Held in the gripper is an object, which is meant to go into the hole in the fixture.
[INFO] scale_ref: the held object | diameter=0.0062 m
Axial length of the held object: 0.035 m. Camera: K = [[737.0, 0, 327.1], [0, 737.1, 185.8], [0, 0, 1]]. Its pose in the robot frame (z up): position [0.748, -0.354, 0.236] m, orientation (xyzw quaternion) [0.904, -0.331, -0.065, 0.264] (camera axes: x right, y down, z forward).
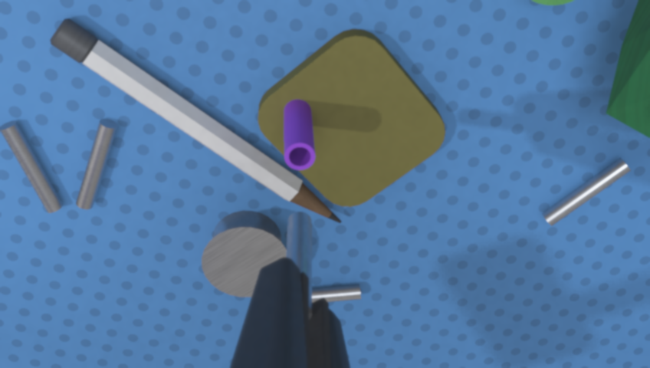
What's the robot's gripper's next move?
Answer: Tilt the object's rear end 2° right, pivoting on its tip. Shift the object 0.0009 m right and 0.0024 m away from the camera. Then slide it straight in.
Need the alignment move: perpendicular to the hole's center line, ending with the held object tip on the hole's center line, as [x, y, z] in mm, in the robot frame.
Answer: [-0.8, -2.4, 0.0]
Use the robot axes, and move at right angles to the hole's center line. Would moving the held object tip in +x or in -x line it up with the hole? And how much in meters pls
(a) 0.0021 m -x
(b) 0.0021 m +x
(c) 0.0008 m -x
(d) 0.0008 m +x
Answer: c
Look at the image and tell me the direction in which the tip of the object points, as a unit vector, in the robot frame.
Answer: [0.03, -0.02, -1.00]
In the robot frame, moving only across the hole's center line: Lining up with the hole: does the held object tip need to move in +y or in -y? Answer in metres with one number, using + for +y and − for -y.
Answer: -0.0024
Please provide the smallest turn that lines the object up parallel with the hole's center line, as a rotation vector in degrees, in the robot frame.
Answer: [1, 2, 0]
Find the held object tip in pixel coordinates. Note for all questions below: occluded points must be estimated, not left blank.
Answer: x=299, y=221
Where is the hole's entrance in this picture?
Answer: x=299, y=156
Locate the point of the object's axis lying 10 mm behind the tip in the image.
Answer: x=299, y=244
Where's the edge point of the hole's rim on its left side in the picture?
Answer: x=288, y=157
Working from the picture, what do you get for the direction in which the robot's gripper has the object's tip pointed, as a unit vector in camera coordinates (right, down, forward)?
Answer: [-0.02, -0.52, 0.85]
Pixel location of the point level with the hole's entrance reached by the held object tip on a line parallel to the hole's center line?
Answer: x=296, y=149
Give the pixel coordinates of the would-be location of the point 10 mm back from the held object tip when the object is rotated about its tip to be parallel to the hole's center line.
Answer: x=300, y=244
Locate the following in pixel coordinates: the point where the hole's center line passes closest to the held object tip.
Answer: x=303, y=229
